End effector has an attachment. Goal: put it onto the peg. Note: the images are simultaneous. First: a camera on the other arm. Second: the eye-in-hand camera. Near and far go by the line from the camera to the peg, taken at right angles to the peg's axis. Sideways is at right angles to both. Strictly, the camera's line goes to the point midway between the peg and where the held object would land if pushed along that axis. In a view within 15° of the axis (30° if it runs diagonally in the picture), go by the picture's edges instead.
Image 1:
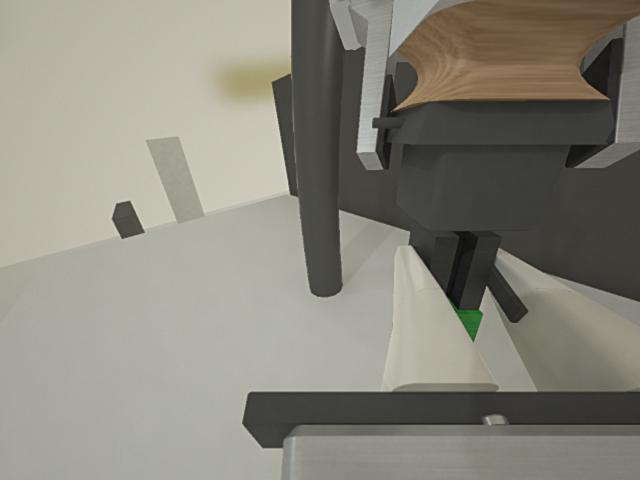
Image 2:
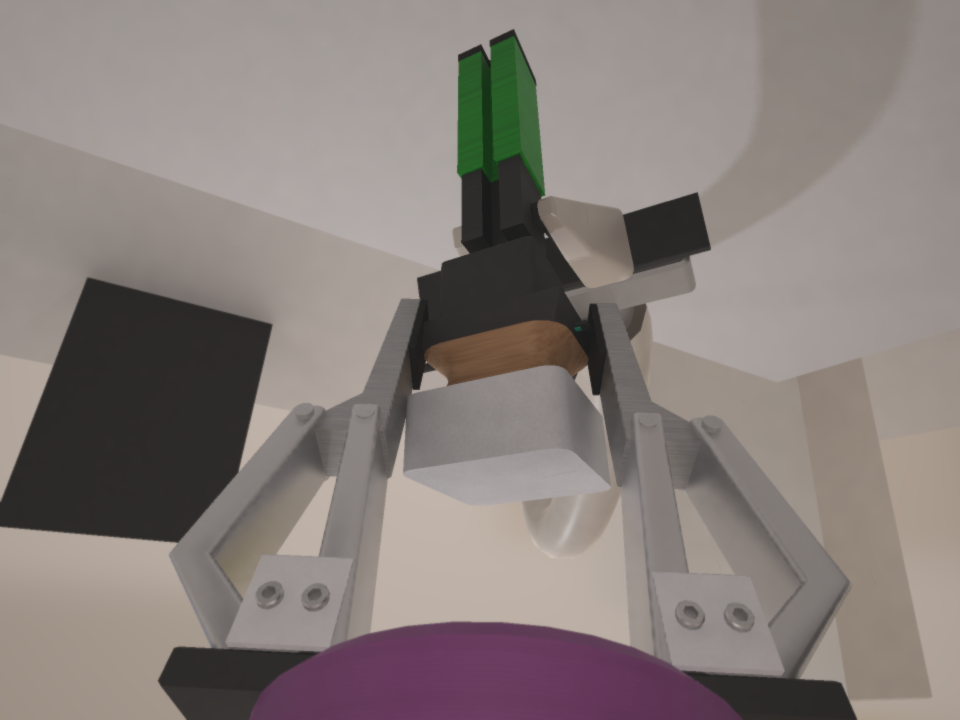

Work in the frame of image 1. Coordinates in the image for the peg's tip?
(452, 225)

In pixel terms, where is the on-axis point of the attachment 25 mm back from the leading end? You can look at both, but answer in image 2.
(506, 338)

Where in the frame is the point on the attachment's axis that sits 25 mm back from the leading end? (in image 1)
(473, 137)

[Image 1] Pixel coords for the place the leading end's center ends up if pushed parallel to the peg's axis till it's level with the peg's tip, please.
(452, 230)

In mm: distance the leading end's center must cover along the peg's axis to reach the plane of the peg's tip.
6 mm

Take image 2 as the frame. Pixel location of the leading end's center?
(504, 275)

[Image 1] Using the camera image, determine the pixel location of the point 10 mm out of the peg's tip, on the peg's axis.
(458, 200)

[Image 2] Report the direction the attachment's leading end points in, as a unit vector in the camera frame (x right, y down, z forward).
[-0.01, -0.89, 0.46]

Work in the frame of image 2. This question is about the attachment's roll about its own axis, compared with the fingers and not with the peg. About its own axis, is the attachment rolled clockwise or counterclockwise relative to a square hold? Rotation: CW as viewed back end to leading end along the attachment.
Counterclockwise

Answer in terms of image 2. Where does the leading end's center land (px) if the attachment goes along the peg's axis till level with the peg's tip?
(503, 261)

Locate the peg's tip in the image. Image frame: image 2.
(505, 252)

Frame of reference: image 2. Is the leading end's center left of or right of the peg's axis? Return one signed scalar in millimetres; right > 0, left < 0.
-1

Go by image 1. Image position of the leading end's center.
(455, 214)

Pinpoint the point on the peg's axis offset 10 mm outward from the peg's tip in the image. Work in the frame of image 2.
(505, 275)

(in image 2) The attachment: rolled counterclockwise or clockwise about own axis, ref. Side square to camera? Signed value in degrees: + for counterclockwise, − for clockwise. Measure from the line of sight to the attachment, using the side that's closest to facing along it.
22

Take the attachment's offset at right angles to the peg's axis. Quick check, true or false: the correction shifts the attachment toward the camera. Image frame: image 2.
True
